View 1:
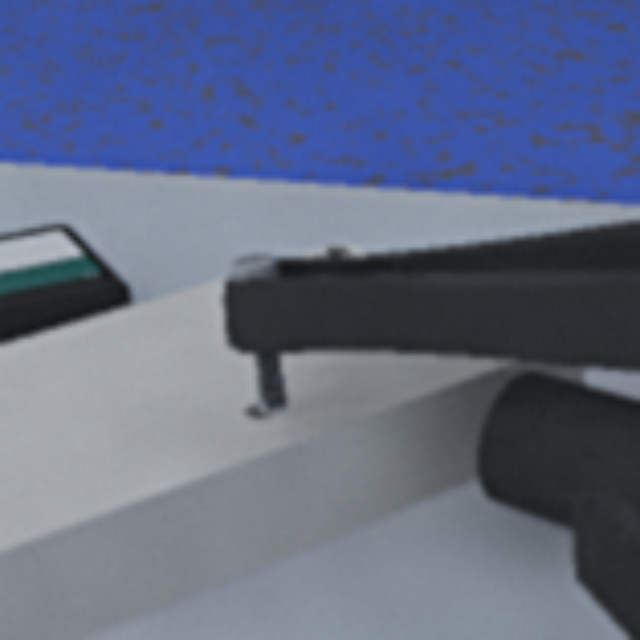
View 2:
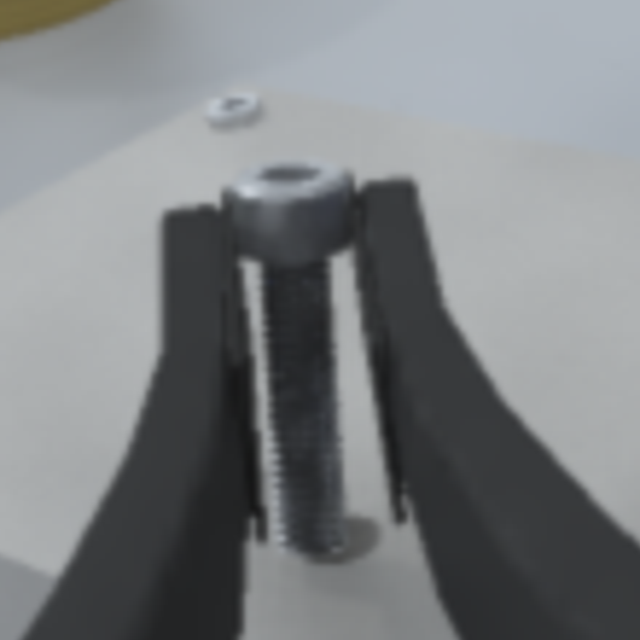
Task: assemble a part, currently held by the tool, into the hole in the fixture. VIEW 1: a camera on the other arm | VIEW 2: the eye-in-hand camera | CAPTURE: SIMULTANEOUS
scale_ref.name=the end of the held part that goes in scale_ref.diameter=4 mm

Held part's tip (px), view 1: (274, 407)
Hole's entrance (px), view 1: (262, 411)
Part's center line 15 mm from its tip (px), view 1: (258, 300)
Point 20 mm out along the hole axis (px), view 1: (254, 273)
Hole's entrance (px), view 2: (340, 540)
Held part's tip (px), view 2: (312, 543)
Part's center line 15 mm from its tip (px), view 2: (295, 276)
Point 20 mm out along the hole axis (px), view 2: (266, 207)
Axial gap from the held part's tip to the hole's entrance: 1.2 mm
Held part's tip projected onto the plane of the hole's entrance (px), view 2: (316, 563)
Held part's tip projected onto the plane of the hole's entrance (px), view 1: (274, 415)
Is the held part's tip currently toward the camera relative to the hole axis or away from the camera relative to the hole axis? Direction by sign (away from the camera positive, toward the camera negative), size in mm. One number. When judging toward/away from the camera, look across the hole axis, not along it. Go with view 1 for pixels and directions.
-1.6
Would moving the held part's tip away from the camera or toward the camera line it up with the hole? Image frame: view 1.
Away
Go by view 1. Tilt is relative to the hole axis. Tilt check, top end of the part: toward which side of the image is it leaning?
Left
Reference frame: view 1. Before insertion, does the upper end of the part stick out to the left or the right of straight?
left
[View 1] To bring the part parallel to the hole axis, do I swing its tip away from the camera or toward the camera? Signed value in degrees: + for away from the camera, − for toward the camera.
9
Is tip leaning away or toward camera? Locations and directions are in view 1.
toward
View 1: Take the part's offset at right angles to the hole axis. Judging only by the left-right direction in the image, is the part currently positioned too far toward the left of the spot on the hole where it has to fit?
No
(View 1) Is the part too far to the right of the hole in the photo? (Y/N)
Y
